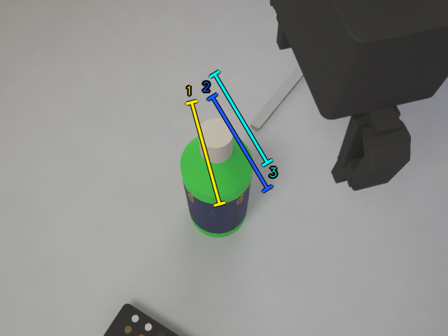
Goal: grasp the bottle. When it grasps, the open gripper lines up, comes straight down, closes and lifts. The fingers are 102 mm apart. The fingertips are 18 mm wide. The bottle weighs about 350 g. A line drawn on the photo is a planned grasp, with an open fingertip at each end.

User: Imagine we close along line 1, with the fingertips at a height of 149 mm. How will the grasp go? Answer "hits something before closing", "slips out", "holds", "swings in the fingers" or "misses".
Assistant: holds
